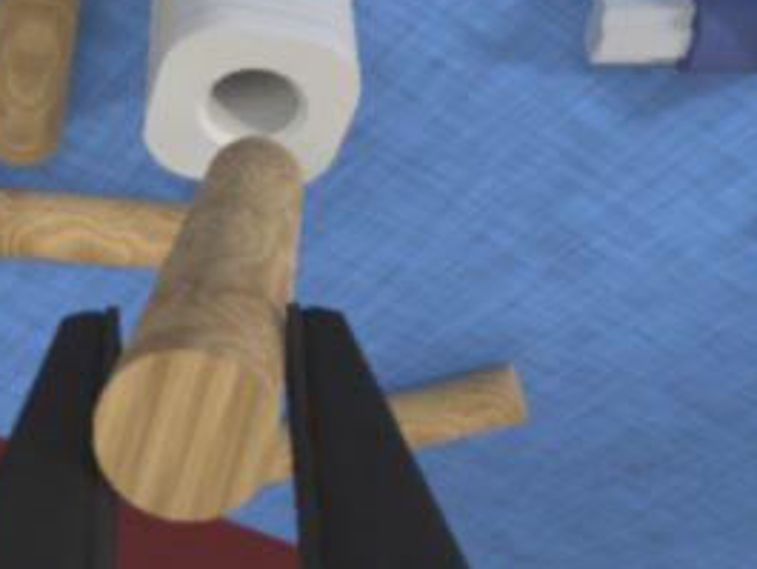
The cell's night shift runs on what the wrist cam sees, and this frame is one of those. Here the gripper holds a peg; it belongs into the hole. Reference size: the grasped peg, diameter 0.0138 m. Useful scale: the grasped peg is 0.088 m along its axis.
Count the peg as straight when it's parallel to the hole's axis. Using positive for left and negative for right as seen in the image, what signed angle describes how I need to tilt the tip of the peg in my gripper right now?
4°

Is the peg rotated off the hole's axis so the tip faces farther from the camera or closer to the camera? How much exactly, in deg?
Farther, 34 degrees

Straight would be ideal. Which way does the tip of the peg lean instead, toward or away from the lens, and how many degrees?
Away from the lens, 34°

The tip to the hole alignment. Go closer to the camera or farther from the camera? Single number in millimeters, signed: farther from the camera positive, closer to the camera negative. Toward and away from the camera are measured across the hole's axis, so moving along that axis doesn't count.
0.0

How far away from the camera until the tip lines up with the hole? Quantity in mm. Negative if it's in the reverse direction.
0.0
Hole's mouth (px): [252, 110]
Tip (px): [254, 184]
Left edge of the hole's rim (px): [205, 112]
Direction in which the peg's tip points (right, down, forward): [0.08, -0.27, 0.96]
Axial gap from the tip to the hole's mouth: 15.2 mm
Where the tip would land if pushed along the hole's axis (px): [252, 110]
